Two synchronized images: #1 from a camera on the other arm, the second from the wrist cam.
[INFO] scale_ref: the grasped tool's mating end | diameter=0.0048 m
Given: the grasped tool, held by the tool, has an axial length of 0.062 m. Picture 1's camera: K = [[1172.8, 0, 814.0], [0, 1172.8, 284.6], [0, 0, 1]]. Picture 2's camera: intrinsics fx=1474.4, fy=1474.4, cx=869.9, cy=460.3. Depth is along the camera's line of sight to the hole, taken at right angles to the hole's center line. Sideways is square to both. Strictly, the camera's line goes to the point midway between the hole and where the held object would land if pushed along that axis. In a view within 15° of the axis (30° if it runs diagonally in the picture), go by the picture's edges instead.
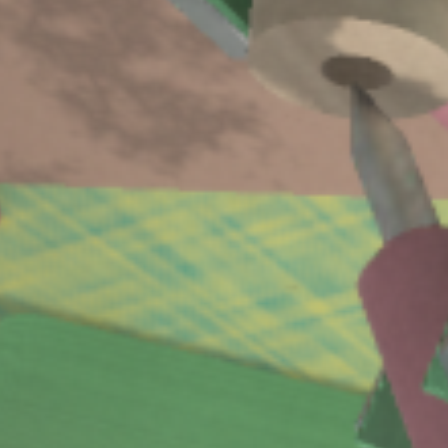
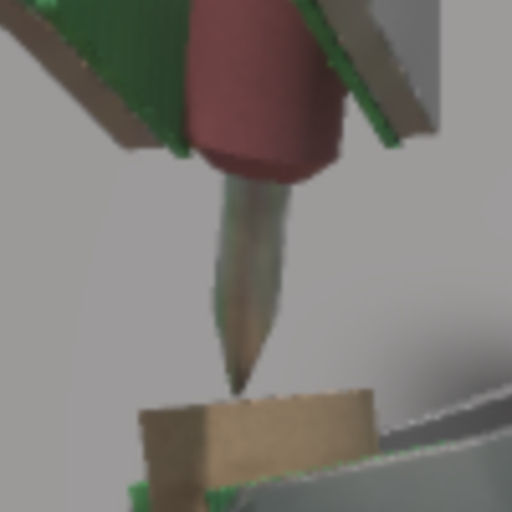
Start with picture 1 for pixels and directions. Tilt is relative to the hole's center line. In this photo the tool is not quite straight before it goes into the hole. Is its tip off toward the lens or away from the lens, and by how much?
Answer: Away from the lens, 14°

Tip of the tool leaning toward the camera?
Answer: No

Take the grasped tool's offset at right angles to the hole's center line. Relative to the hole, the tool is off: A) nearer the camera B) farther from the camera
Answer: B

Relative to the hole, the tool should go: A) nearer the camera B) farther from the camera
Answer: A

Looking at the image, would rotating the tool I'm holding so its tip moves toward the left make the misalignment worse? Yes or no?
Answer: Yes

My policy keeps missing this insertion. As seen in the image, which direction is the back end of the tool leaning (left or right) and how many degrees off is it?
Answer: Right, 18 degrees

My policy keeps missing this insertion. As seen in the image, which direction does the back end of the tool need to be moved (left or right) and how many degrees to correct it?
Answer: Left, 18 degrees
